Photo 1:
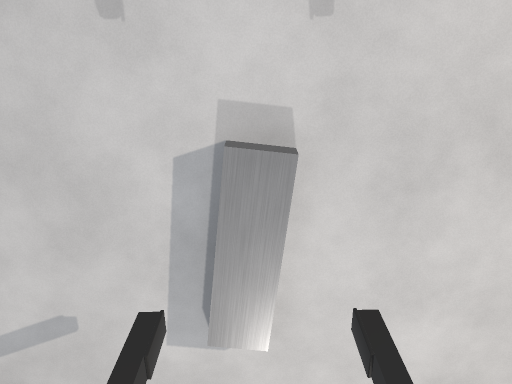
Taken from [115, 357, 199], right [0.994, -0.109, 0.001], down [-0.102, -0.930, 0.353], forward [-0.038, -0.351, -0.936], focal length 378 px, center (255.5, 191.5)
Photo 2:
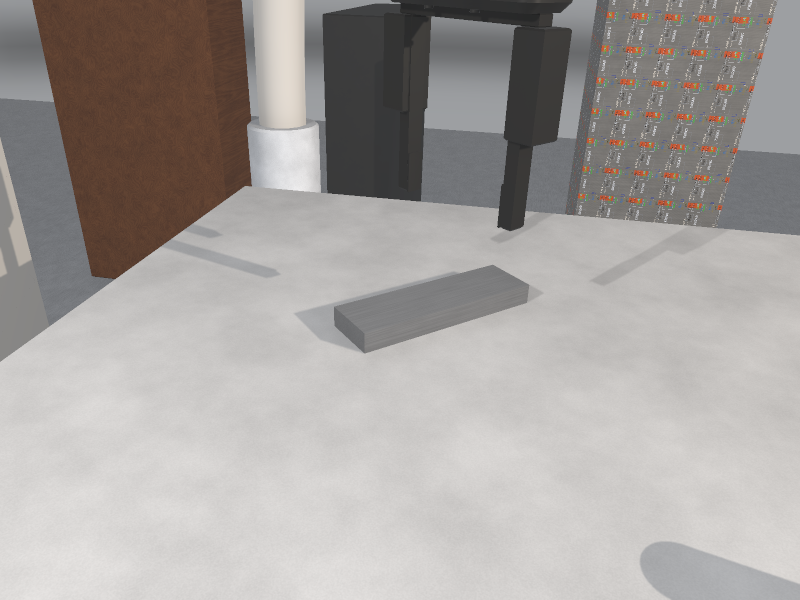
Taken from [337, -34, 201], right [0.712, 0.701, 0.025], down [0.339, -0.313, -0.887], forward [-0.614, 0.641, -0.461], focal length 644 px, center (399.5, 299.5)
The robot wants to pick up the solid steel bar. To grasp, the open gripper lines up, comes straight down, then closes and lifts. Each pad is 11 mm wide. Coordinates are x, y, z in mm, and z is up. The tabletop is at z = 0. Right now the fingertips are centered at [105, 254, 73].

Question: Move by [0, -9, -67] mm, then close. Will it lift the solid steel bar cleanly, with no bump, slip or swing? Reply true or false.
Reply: true
